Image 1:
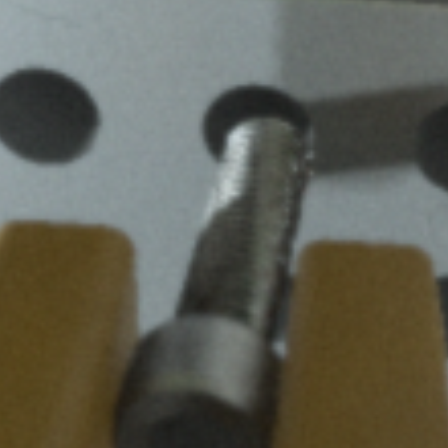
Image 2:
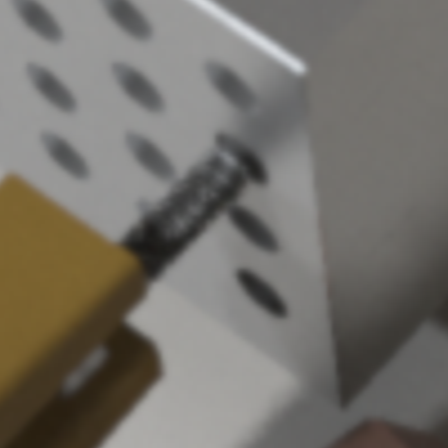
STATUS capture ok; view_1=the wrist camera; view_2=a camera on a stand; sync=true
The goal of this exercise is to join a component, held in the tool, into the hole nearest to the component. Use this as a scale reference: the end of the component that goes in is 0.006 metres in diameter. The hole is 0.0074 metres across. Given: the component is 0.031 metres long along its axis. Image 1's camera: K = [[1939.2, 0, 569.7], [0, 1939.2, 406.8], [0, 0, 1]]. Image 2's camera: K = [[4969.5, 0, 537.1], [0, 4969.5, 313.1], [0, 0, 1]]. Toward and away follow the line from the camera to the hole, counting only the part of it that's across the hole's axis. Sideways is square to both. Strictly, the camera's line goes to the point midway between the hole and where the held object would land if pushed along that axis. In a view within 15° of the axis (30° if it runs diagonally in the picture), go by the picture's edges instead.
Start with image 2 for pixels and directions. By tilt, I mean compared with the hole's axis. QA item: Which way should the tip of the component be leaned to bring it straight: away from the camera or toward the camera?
The tip should be leaned 2.3° toward the camera.
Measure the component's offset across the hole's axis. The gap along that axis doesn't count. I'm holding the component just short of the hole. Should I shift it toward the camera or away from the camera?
I should shift it toward the camera.
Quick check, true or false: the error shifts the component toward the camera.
False
